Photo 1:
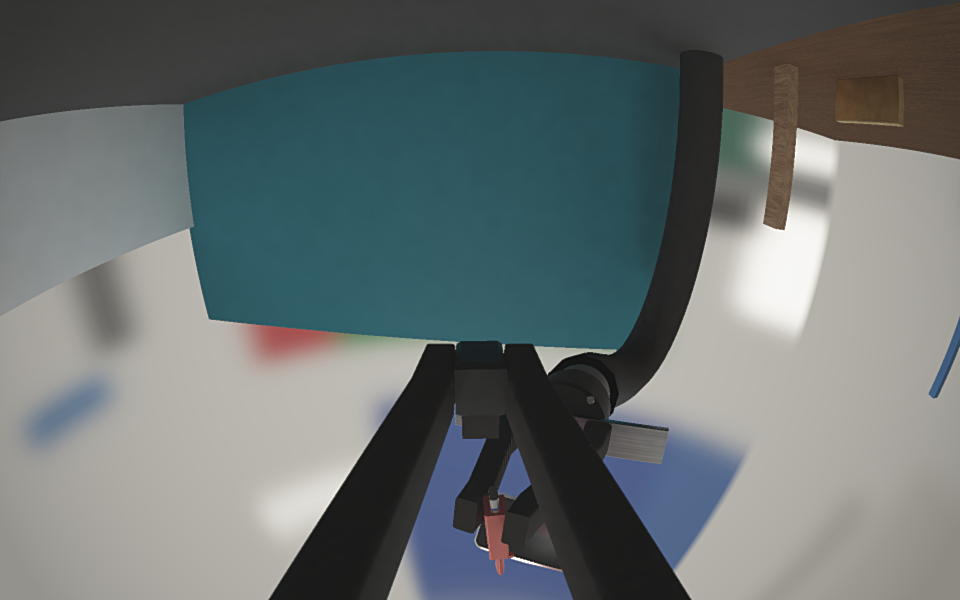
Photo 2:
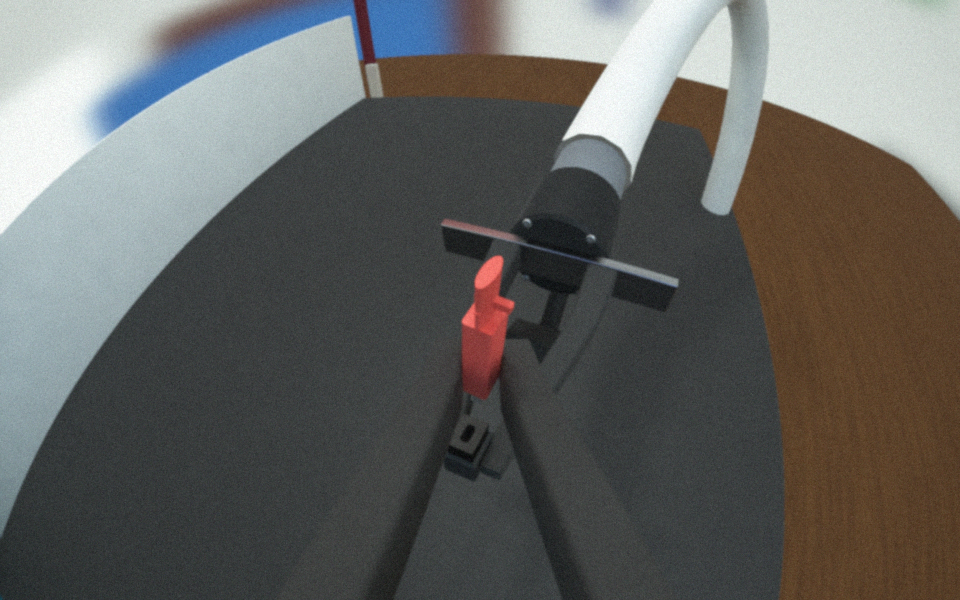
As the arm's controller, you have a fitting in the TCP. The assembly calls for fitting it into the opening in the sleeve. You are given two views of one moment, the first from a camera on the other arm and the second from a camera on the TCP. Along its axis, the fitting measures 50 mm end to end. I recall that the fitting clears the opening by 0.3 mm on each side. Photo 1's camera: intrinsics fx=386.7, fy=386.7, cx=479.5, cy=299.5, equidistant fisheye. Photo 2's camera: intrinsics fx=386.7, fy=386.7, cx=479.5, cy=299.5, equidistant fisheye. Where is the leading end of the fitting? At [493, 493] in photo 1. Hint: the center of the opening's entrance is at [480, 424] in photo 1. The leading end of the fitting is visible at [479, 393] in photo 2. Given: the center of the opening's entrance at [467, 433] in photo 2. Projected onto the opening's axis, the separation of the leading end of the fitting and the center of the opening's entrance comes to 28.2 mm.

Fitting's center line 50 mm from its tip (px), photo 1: [499, 564]
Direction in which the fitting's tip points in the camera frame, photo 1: [-0.08, -0.93, -0.36]
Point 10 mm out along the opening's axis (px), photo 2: [467, 419]
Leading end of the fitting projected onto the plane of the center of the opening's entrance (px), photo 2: [479, 436]
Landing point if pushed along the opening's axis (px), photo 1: [494, 425]
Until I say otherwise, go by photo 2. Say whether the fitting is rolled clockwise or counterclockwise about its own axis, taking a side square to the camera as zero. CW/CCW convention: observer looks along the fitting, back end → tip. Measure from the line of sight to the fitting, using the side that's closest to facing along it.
Clockwise
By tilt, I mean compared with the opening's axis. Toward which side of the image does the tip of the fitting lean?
Left
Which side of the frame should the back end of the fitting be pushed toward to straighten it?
Left
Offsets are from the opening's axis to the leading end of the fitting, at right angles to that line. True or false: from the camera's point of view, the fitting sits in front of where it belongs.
True
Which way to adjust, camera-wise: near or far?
Far.
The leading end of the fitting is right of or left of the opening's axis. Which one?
Right
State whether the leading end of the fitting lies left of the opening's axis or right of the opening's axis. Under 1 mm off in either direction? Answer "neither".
Right
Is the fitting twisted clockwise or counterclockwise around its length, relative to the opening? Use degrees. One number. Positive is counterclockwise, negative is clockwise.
-1
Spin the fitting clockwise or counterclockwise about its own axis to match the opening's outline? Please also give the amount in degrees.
Counterclockwise, 1°
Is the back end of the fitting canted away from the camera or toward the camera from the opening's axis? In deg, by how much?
Toward, 6°
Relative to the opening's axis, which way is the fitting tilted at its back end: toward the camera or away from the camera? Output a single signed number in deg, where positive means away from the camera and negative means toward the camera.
-6
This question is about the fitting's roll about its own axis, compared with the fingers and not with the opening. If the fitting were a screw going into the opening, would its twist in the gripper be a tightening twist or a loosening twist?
It would be a tightening twist of 26 degrees.
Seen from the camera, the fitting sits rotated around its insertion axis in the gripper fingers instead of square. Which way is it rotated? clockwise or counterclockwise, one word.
clockwise
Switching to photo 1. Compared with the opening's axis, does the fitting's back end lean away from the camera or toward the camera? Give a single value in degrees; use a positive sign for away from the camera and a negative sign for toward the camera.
5
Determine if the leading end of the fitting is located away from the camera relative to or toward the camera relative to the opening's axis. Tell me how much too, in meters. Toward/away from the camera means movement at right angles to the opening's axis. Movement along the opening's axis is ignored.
Toward, 0.0003 m
